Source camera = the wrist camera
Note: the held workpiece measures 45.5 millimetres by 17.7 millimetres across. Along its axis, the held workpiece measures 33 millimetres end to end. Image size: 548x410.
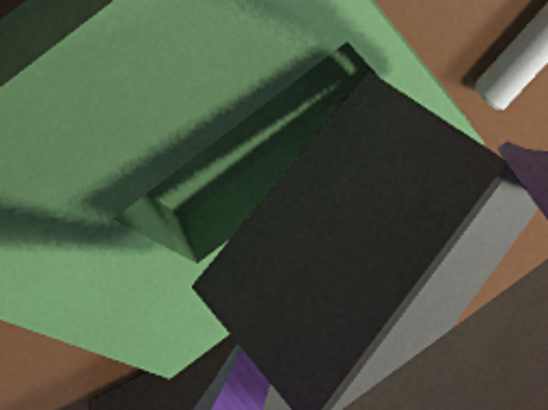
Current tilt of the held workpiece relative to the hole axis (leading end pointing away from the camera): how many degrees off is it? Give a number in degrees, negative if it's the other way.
2
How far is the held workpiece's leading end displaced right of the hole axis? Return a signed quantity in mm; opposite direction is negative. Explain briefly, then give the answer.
Leading end at [306, 191], hole at [267, 159]
Gap along the axis ≈ 8.8 mm
Pushed straight in, it lands at [291, 157]
Its miss has a component of 22.8 px right
Scale that way ≈ 5.56 px/mm
Offset = 22.8 / 5.56 = 4.1 mm
So: 4.1
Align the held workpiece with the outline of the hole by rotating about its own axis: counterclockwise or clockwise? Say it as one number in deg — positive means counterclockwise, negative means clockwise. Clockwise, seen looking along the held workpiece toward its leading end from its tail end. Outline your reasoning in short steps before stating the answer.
Across its leading end, its midline runs from [223, 294] to [384, 96]
Matched to the hole, that would run from [224, 295] to [383, 95]
So it's rolled about 1° clockwise
So: 1
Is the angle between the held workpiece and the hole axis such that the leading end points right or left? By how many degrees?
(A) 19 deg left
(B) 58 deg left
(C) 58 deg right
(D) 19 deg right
A
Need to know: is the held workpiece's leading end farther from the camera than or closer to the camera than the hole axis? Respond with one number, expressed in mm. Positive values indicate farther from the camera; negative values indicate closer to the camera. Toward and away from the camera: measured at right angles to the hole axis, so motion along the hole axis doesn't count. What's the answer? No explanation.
2.1
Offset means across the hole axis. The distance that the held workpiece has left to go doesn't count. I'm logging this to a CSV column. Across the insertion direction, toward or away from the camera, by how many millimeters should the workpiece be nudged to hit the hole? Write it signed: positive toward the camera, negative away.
2.1
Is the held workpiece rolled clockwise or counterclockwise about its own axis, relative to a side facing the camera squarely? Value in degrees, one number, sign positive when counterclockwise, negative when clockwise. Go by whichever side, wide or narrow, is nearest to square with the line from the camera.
2
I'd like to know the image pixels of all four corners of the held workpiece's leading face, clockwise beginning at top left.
[365, 74], [401, 115], [248, 306], [195, 281]
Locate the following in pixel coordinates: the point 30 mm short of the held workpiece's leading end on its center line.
[424, 296]
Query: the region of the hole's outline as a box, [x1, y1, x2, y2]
[113, 41, 406, 264]
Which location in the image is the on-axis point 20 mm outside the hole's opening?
[302, 245]
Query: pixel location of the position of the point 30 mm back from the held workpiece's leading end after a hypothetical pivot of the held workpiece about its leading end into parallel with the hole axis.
[372, 339]
